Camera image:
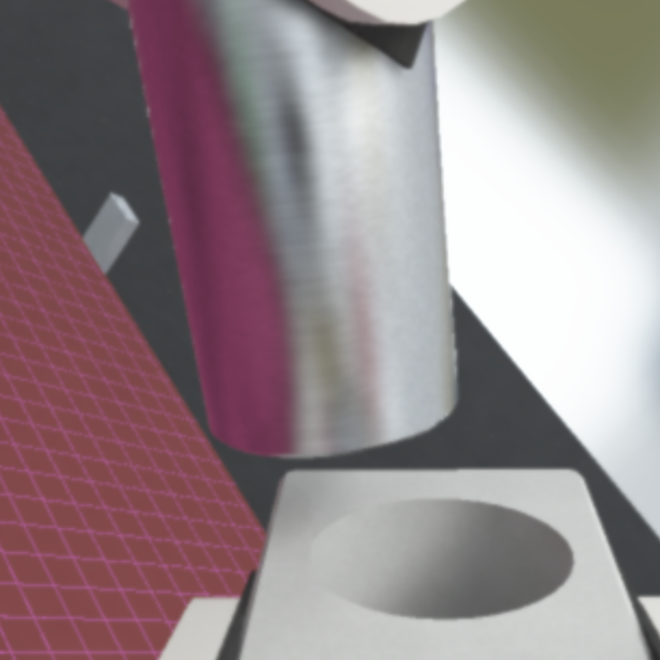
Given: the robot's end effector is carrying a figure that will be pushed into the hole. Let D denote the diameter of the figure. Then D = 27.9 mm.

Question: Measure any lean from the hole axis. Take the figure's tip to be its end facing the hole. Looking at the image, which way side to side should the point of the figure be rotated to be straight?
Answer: Left
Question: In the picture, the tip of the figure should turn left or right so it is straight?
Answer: left
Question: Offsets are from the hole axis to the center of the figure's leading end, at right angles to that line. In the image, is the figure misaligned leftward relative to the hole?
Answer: Yes
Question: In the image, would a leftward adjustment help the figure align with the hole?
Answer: No
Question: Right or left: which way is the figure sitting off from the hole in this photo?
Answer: left
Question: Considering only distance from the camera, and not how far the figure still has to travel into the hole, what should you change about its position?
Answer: Move it closer to the camera
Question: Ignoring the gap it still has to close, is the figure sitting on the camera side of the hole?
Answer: No
